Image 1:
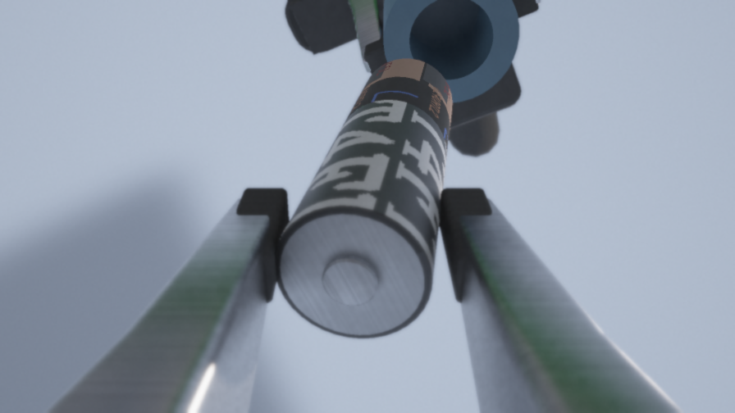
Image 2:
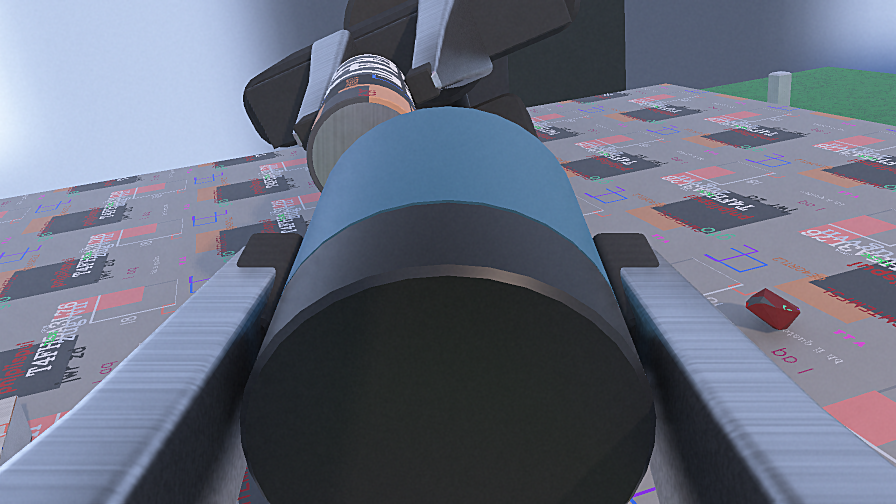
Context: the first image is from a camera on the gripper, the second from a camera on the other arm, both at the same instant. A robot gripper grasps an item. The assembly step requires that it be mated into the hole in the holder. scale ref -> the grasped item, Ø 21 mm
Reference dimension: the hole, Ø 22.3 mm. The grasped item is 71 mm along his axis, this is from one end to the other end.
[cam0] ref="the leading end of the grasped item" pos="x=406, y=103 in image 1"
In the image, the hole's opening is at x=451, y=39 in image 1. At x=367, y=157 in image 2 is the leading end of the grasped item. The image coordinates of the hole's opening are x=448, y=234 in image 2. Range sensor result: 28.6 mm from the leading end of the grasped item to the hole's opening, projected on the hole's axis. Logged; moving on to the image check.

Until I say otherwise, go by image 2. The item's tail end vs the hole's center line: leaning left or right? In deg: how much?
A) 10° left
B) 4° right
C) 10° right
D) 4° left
D
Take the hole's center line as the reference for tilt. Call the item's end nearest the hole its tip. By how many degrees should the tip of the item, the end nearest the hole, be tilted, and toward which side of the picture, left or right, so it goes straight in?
4° to the left
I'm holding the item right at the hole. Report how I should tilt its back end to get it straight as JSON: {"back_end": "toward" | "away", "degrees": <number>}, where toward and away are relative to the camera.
{"back_end": "toward", "degrees": 8}
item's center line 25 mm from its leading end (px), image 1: x=393, y=144
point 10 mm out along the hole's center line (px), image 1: x=454, y=52
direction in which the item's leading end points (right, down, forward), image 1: [0.16, -0.48, 0.86]
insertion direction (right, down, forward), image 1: [0.02, -0.54, 0.84]
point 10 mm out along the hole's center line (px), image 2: x=448, y=204
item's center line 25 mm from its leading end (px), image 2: x=368, y=128
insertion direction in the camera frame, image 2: [0.00, 0.47, -0.88]
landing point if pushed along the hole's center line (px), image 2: x=347, y=230
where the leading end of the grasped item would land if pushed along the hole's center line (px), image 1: x=403, y=61
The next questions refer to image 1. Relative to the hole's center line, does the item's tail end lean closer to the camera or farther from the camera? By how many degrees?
6° closer
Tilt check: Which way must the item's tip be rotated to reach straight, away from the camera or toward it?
The tip must be rotated 6° toward the camera.
